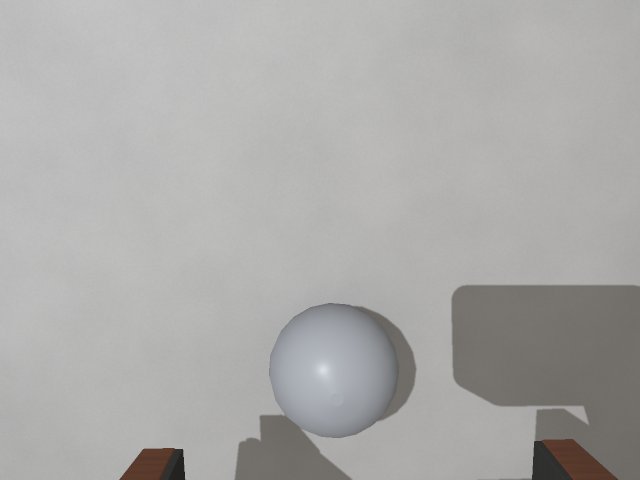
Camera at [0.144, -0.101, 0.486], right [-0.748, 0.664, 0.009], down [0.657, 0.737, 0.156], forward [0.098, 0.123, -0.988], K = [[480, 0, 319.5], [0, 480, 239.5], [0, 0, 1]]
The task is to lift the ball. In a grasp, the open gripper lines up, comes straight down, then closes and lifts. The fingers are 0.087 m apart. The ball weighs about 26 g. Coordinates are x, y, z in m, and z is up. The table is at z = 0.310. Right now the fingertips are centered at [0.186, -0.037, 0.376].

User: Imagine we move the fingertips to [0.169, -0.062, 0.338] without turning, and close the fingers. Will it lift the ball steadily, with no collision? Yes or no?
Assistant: No

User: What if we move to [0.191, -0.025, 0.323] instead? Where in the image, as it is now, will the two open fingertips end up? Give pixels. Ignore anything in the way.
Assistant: [238, 411] and [477, 406]

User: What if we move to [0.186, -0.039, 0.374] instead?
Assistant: [181, 464] and [523, 456]
